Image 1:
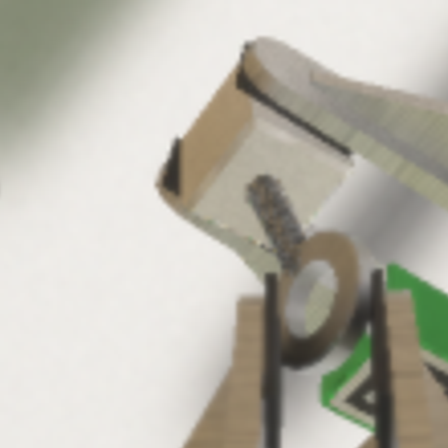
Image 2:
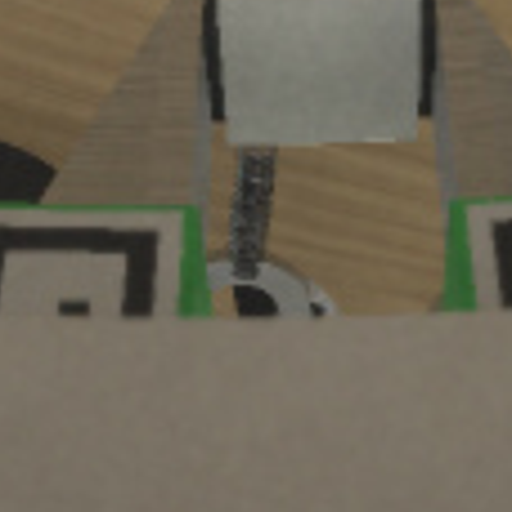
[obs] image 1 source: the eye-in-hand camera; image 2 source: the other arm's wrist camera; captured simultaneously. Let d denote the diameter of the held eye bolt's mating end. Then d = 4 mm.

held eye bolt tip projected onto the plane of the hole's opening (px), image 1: [257, 135]
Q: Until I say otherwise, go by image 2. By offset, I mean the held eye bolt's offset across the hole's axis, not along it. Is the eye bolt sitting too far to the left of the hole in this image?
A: Yes
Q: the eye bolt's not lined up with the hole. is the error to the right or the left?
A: to the left
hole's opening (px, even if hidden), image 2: [327, 90]
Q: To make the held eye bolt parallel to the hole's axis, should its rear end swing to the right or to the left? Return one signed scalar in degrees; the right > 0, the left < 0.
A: 7.5
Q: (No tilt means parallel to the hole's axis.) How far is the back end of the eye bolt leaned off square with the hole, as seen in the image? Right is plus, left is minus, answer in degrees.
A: -7.5°
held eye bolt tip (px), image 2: [257, 143]
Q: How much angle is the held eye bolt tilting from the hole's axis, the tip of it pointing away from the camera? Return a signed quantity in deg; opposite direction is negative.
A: 9.3
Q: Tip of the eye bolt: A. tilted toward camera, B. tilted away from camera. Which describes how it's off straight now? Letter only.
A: B
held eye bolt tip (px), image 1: [263, 188]
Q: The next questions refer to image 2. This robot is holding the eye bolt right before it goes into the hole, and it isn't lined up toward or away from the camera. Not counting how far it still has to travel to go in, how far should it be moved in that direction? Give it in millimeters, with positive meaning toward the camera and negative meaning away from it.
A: +5 mm
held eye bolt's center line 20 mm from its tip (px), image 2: [241, 304]
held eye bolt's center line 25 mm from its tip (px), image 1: [335, 331]
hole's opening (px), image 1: [261, 193]
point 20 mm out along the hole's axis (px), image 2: [330, 247]
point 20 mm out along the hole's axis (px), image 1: [274, 301]
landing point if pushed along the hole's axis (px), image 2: [252, 57]
